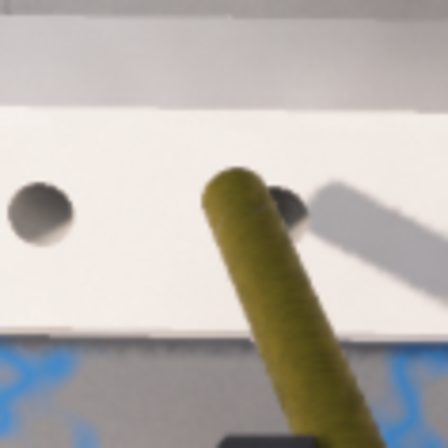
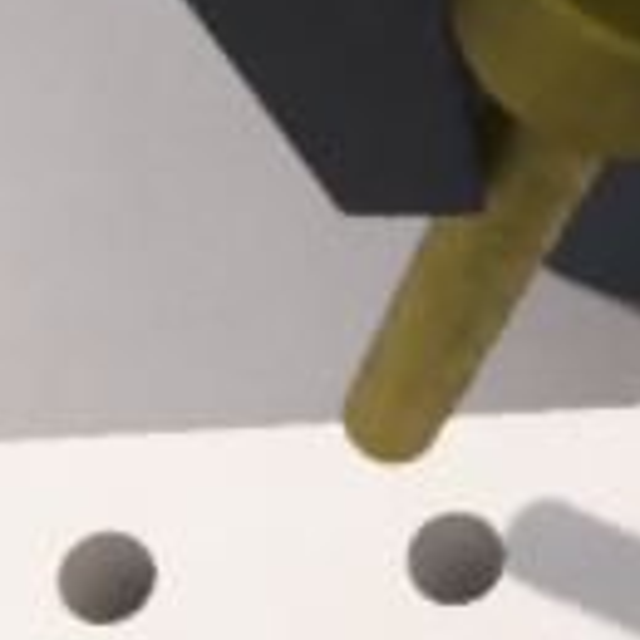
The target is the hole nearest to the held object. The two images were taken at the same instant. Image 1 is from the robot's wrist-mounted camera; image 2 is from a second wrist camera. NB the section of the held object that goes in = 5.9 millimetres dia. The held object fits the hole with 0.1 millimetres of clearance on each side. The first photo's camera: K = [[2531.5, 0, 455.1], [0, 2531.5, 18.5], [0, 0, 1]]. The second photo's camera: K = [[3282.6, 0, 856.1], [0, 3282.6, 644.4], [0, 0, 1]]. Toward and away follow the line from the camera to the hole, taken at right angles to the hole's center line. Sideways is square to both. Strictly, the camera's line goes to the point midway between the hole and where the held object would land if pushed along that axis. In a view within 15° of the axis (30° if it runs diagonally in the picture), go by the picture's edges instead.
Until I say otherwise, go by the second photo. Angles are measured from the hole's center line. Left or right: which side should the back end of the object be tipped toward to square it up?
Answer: Left
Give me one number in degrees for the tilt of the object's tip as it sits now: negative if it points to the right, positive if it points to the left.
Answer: +13.7°
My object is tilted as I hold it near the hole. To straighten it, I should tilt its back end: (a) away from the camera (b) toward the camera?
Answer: a
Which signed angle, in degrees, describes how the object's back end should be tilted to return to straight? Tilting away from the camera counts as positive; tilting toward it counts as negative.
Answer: +12.8°
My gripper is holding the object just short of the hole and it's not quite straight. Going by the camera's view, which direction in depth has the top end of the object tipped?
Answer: Toward the camera
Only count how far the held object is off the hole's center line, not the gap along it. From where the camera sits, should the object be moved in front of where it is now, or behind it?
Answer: in front
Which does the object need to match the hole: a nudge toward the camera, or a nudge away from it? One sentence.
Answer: It needs a nudge toward the camera.
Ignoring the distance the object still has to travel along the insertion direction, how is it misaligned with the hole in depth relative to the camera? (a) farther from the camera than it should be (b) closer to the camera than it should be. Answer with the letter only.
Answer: a
